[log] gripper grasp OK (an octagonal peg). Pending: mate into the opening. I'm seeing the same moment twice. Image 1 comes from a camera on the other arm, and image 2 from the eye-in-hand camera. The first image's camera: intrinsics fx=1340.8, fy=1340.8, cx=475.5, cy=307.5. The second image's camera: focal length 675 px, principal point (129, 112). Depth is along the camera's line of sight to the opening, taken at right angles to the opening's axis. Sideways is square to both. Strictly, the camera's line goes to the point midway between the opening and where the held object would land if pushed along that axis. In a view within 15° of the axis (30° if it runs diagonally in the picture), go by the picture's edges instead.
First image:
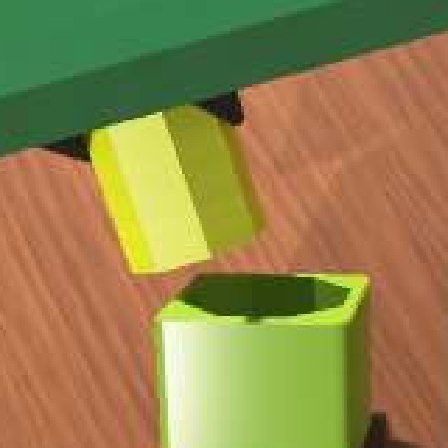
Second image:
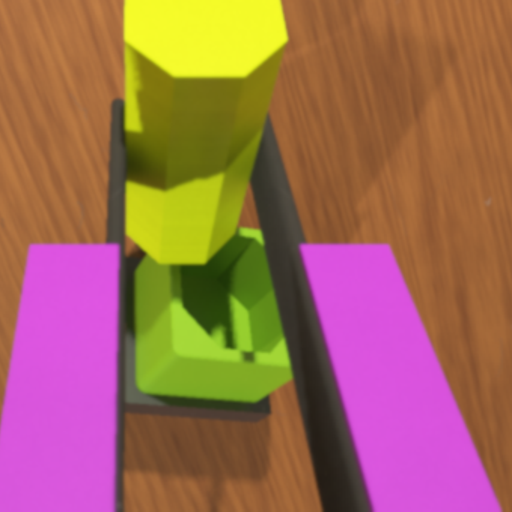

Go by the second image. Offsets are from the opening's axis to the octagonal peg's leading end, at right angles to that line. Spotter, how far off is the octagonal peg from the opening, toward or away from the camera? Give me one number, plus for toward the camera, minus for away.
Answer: -2 mm
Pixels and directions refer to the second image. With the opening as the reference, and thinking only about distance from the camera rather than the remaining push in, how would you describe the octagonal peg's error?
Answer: Further from the camera than the target
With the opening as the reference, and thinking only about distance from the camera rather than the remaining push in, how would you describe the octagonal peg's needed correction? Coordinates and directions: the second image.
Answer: Closer to the camera
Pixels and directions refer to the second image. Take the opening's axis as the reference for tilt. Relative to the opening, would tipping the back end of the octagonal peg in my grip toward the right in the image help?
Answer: Yes
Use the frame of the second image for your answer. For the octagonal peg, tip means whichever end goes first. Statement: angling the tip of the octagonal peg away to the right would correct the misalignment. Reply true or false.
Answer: false
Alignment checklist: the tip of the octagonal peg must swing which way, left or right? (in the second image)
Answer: left
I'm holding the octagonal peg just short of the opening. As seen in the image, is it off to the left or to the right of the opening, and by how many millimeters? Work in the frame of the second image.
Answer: To the left, 21 mm
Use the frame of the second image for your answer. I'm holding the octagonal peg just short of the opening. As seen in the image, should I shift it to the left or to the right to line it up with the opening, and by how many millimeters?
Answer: To the right, 21 mm
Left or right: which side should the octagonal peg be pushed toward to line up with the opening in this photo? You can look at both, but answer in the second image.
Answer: right
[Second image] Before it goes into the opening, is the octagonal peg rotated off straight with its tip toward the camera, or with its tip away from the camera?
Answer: It's rotated with its tip away from the camera.
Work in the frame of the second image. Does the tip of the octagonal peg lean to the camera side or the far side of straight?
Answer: It leans to the far side, by 11°.
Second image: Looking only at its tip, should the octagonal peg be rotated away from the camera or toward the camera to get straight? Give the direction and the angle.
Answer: Toward the camera, 11°
